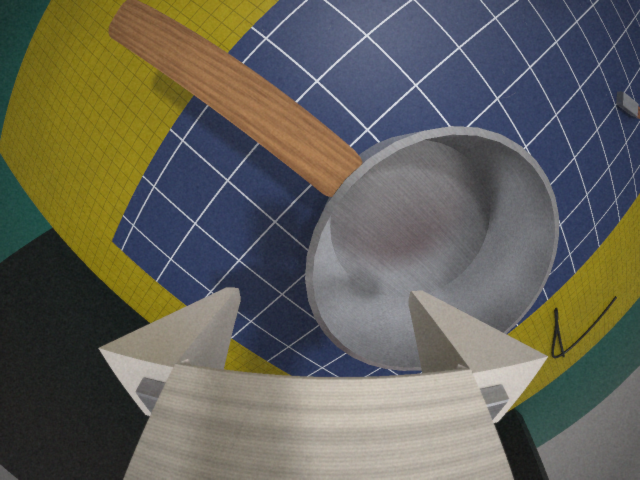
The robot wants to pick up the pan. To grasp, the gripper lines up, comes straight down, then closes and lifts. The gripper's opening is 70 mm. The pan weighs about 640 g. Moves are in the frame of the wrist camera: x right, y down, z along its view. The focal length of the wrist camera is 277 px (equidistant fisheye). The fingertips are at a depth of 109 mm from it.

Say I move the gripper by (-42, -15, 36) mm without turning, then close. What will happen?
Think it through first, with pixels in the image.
Open fingertips: (188, 251) and (310, 254)
Their height above the table: 49 mm
Way in: a finger hits the pan at (307, 270).
Answer: A finger hits the pan on the way in.

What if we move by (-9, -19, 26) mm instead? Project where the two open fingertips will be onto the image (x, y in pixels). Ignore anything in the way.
(236, 246) and (376, 248)

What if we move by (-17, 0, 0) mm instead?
(201, 290) and (368, 296)

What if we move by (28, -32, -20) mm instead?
(304, 210) and (495, 217)

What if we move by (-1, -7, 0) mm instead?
(236, 276) and (407, 279)

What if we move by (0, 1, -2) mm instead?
(238, 297) and (410, 300)

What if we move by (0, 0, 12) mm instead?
(247, 288) and (400, 291)

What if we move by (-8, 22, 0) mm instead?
(226, 341) and (389, 346)
